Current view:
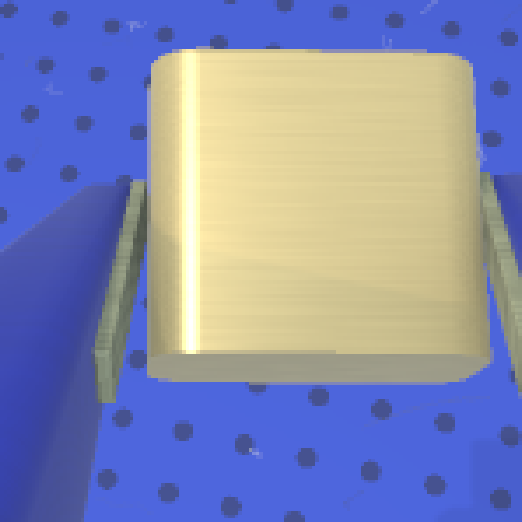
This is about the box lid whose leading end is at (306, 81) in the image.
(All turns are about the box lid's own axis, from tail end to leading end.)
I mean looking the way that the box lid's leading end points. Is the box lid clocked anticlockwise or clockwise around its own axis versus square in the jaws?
Clockwise
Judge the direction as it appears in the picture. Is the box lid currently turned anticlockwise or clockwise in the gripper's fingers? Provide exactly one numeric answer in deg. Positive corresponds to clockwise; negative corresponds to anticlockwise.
8
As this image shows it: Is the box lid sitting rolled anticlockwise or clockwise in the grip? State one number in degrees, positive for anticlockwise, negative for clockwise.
-8
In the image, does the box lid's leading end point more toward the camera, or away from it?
Away
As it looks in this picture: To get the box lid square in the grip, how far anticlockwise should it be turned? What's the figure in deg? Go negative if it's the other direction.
8
